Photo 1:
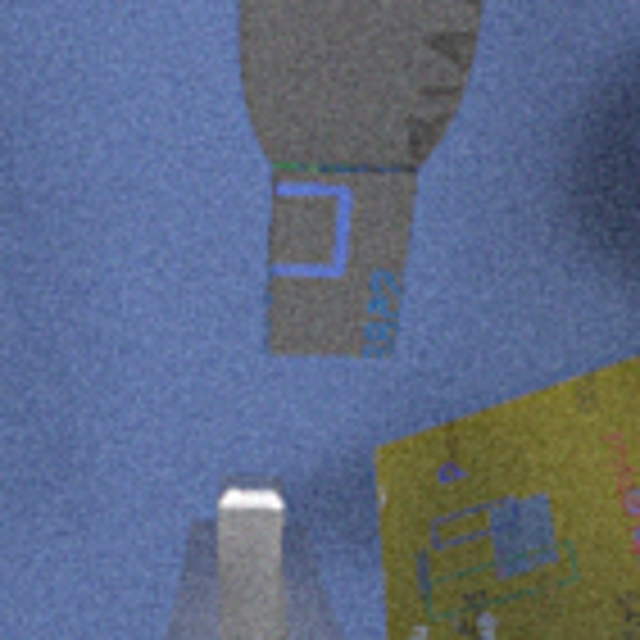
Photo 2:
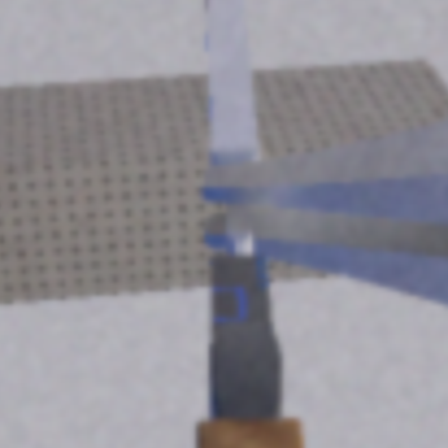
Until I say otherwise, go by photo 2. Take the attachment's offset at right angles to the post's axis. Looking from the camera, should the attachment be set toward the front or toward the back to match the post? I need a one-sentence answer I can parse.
It should be set toward the back.

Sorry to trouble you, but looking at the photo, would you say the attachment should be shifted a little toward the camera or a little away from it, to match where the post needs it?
away
